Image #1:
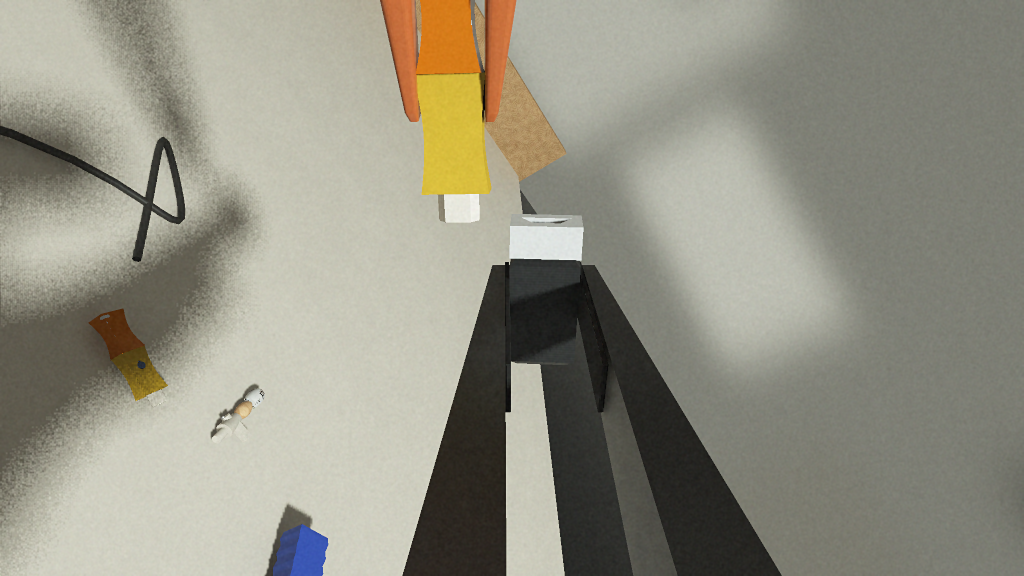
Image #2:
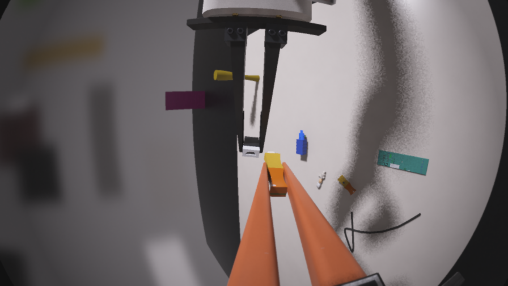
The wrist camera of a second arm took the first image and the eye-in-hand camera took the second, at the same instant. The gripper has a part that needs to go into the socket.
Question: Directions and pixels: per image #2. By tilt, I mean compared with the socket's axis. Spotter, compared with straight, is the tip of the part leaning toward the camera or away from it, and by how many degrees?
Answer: Toward the camera, 8.0°
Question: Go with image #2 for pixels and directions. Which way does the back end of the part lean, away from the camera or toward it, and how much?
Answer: Away from the camera, 8.0 degrees.
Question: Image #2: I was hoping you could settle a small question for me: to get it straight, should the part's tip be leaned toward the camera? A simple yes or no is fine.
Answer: No
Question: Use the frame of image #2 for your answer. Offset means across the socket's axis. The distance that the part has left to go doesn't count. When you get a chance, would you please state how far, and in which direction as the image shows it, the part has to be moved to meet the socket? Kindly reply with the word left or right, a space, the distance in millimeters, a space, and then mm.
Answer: left 17.2 mm
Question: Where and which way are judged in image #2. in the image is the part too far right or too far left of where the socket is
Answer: too far right
